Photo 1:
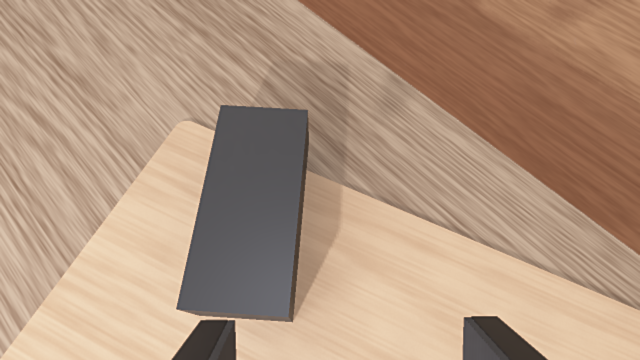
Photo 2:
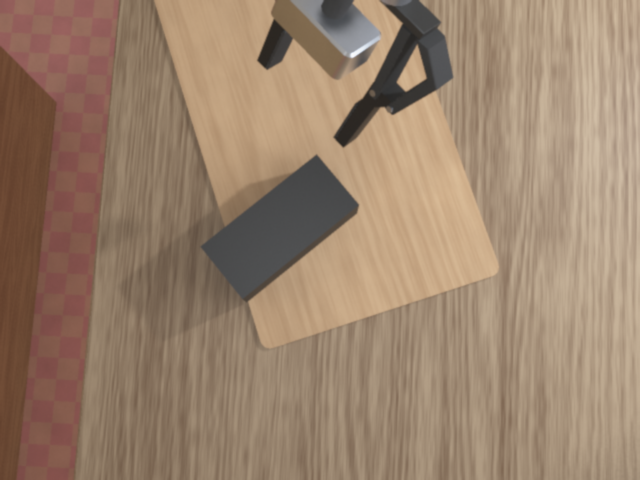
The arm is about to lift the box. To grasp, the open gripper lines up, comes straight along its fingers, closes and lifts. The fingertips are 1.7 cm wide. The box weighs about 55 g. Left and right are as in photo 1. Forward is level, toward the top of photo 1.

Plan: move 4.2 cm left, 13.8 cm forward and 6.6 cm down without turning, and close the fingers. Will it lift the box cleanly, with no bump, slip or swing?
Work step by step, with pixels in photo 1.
Open fingertips: (211, 103) and (320, 102)
Their height above the table: 2.9 cm
Way in: clear.
The fingers overlap it by 1.4 cm from their tips.
Width at the pads: 5.2 cm
Once gripped, the pads press on it head-on.
Weight: about 55 g
Center of mass: (255, 209)
The pads can hold that.
Answer: Yes
